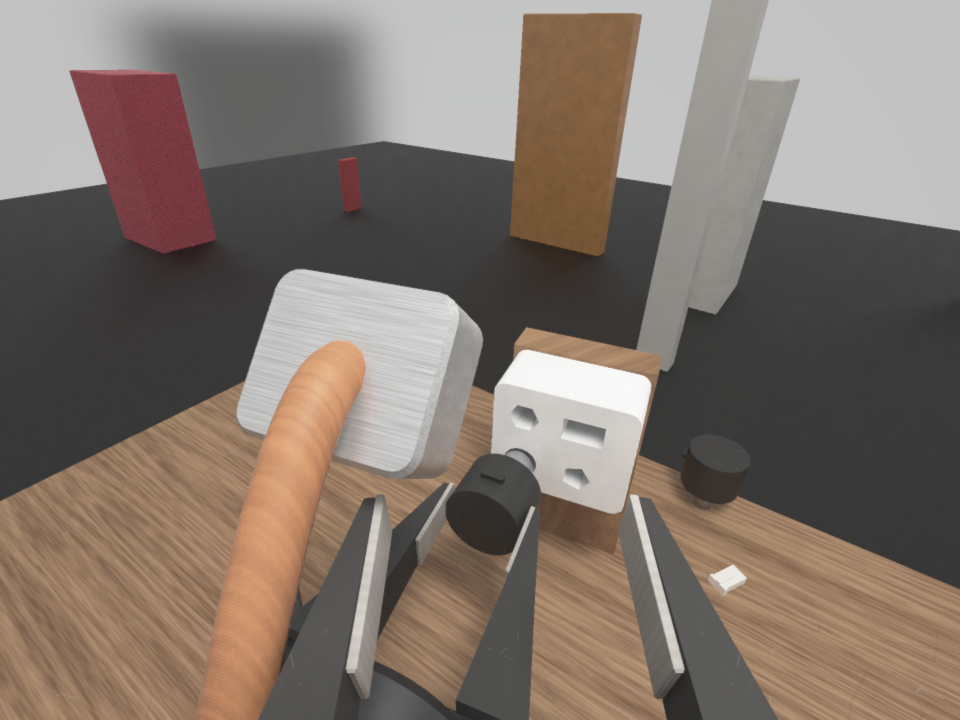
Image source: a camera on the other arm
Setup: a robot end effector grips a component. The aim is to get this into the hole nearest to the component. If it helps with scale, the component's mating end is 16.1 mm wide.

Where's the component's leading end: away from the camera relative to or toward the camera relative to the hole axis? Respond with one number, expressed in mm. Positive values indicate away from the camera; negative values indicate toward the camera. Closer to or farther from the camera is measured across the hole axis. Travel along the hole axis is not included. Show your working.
Leading end at [518, 462], hole at [519, 461]
Gap along the axis ≈ 0.6 mm
Pushed straight in, it lands at [518, 461]
Its miss has a component of 0.3 px away from the camera
Scale that way ≈ 1.33 px/mm
Offset = 0.3 / 1.33 = 0.2 mm
Final answer: 0.2

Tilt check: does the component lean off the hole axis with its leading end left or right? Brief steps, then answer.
Leading end at [518, 462]
30 mm back along its center line: [496, 499]
If it were straight, that would be at [499, 500]
The difference has a component of 3.1 px left
At about 2.04 px/mm, that's 3.1 / 2.04 = 1.5 mm
Its rear end leans asin(1.5 / 30) = 3° that way, so its leading end points right
Final answer: right

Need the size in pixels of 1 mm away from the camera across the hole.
1.3

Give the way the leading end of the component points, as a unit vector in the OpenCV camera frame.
[0.43, -0.46, 0.78]

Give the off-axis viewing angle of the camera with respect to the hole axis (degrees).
44 deg

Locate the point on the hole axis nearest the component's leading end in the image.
[519, 462]
